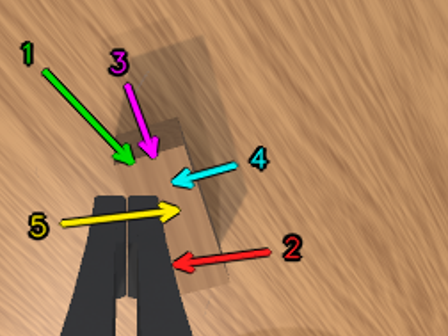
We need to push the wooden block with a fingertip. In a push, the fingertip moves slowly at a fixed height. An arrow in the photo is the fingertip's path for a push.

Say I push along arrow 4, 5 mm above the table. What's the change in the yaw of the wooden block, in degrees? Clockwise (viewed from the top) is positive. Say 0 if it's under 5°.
-17

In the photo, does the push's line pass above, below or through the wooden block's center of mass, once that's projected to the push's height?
Above it

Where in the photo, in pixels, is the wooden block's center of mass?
(173, 210)

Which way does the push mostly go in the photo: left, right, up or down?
left

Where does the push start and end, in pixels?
From (234, 165) to (175, 181)
